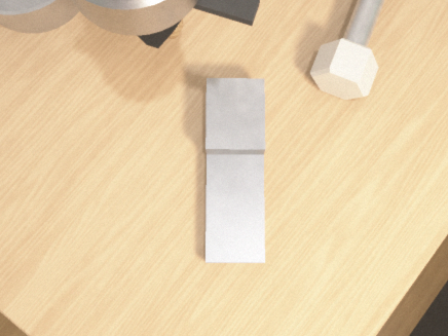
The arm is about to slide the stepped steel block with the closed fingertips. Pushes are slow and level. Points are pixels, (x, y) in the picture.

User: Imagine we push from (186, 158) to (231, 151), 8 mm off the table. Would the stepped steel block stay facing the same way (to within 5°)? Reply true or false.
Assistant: false
